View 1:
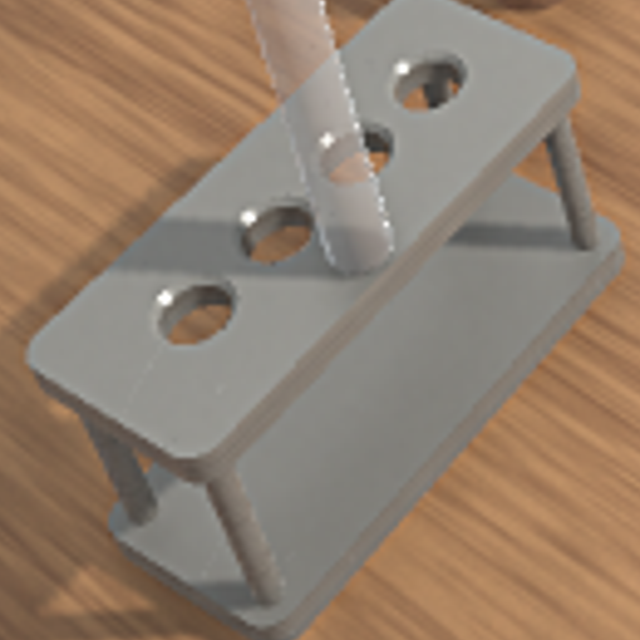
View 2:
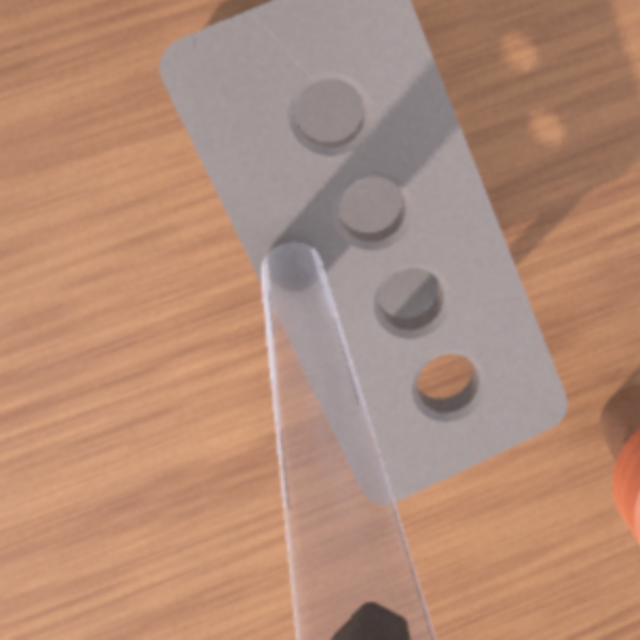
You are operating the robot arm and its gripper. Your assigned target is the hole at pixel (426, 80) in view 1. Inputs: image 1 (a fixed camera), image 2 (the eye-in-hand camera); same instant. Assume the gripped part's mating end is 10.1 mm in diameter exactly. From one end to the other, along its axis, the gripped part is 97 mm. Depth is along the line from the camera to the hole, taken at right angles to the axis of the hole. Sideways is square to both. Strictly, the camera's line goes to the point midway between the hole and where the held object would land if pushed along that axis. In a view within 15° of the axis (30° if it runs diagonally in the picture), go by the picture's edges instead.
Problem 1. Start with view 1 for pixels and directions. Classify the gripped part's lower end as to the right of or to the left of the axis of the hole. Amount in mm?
Left, 17.9 mm
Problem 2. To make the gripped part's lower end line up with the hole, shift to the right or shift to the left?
Right
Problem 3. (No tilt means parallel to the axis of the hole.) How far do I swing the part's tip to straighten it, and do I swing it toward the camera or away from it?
4.3°, away from the camera
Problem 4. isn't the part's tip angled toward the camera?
yes
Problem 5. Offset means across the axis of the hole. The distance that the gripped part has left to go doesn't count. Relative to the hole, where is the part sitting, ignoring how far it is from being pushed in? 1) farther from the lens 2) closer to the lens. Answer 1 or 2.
2
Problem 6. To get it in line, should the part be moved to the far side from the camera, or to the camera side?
To the far side from the camera, 31.1 mm.
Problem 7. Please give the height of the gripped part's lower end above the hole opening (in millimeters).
0.5 mm
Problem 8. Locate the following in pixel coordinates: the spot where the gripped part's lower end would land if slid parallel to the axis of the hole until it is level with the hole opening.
[362, 253]
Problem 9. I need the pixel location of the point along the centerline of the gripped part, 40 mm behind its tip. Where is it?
[301, 58]
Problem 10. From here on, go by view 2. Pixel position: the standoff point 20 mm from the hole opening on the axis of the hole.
[477, 454]
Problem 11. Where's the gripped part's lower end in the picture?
[291, 268]
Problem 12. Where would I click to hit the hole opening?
[449, 386]
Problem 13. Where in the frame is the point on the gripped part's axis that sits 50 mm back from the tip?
[329, 460]
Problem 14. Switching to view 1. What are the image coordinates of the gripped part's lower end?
[361, 251]
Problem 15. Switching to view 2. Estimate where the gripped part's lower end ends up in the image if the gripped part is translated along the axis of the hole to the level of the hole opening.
[291, 267]
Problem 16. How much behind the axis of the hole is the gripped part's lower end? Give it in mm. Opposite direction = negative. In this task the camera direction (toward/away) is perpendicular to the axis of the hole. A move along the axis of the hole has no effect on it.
-29.2
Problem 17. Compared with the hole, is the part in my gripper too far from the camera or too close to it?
It's too close to the camera.
